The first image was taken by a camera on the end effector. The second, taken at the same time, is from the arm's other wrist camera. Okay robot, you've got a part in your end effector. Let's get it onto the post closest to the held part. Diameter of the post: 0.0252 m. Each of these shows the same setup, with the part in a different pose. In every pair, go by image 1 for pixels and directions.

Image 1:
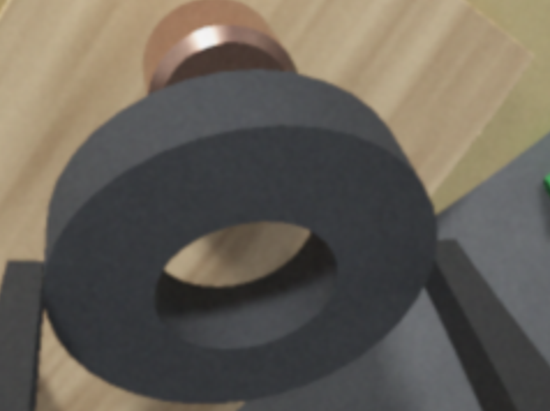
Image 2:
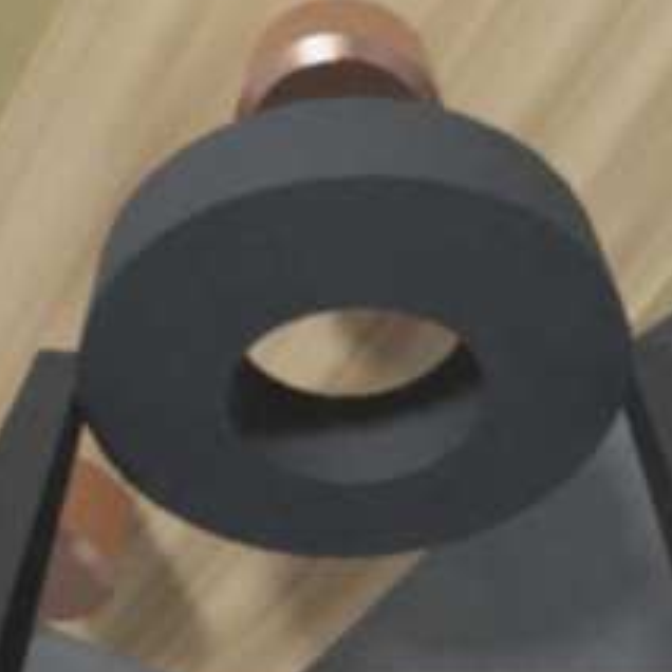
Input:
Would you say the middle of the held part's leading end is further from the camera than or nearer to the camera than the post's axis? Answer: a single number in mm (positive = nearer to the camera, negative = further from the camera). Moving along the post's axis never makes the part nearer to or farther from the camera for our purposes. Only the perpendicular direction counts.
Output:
-19
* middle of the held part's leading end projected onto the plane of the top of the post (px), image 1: (227, 212)
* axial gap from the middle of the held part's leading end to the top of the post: 5 mm

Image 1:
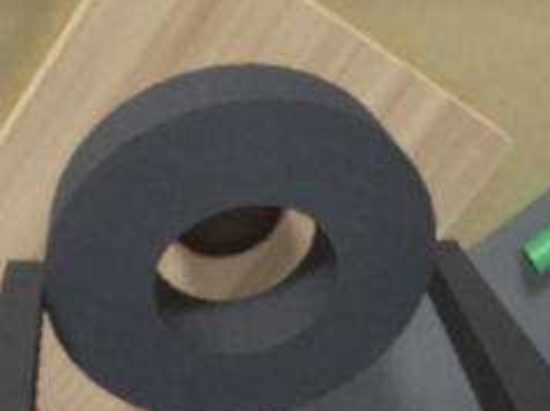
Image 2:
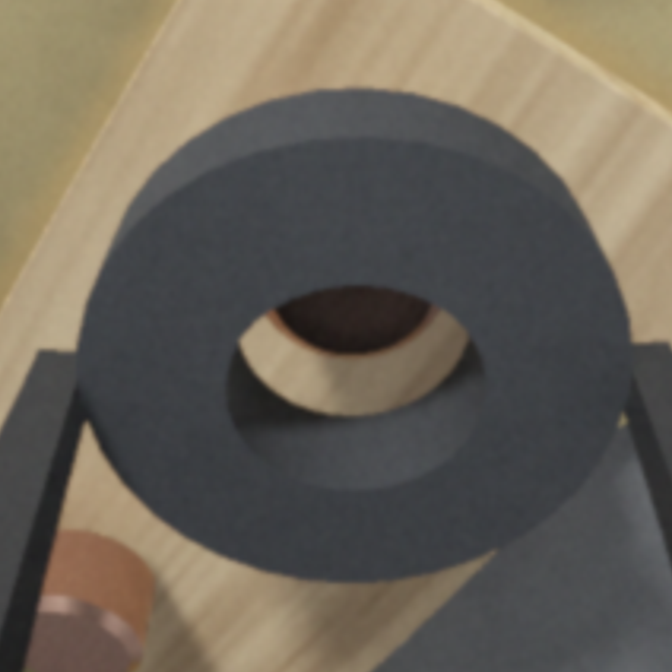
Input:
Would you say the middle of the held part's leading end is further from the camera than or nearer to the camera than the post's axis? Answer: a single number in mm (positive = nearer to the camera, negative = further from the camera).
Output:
0
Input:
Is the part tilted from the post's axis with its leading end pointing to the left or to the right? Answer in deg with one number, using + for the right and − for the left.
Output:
0
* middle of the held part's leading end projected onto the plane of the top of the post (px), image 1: (225, 207)
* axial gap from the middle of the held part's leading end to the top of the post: 9 mm
